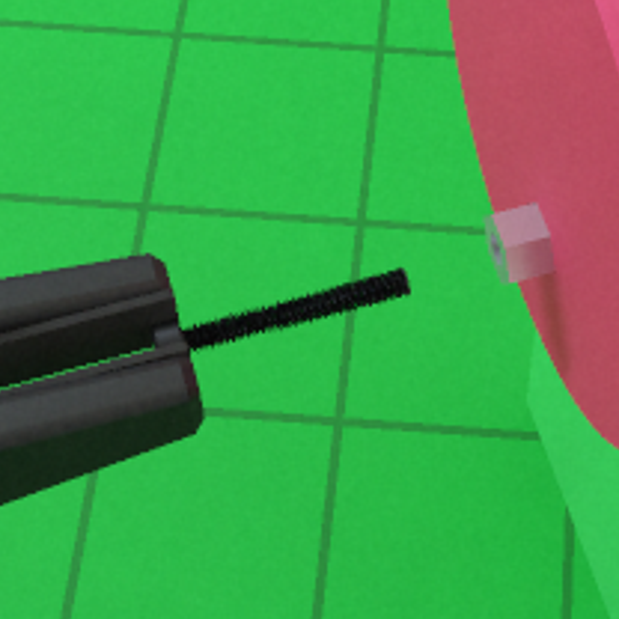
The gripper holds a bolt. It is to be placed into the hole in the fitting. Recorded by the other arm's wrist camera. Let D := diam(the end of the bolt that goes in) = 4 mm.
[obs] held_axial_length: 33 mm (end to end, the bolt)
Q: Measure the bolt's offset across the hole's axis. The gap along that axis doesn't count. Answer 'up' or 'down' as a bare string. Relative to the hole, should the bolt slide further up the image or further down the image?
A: up
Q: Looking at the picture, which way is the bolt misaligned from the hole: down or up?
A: Down
